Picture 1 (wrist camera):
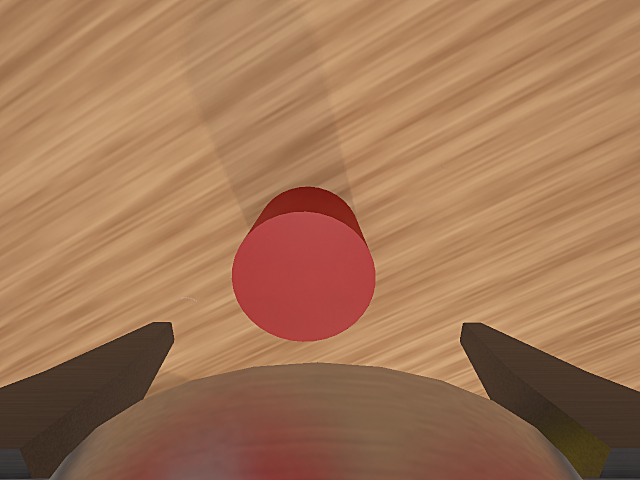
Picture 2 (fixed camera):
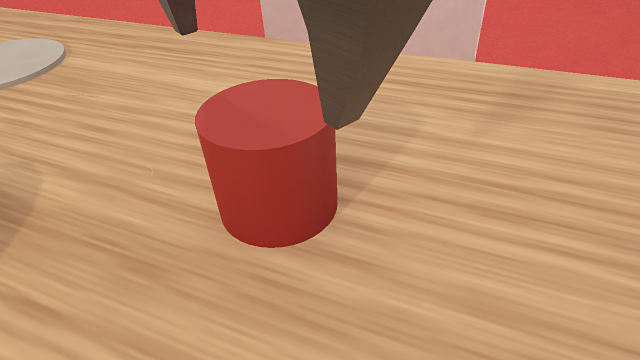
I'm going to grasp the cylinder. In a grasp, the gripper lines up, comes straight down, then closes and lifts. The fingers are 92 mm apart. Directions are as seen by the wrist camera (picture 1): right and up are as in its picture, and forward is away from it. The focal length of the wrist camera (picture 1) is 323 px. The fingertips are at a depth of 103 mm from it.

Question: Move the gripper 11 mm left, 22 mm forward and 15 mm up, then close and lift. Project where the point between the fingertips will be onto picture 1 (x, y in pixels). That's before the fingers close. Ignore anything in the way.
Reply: (290, 277)

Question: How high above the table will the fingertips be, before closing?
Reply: 45 mm

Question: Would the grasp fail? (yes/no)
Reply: no

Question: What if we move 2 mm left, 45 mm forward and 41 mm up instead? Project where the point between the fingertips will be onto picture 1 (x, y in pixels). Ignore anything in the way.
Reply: (314, 213)
